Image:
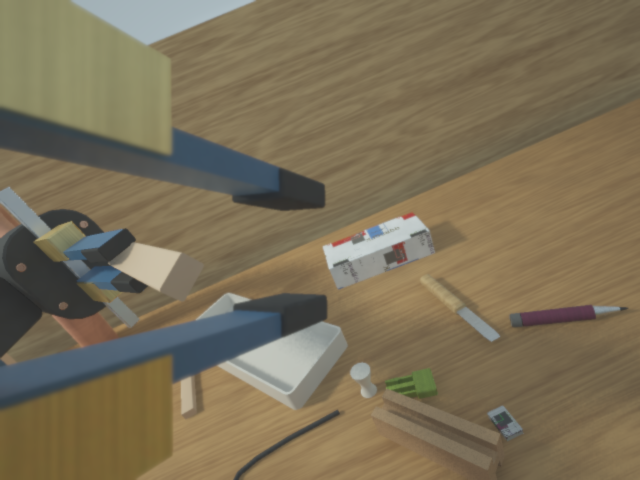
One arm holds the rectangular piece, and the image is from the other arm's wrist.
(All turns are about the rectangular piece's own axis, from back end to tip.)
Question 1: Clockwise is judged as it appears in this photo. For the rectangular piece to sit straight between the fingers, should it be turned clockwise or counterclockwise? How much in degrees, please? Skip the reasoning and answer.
clockwise, 21.3 deg
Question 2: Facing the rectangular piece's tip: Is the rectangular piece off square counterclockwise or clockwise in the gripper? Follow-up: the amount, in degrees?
counterclockwise, 21.3 deg
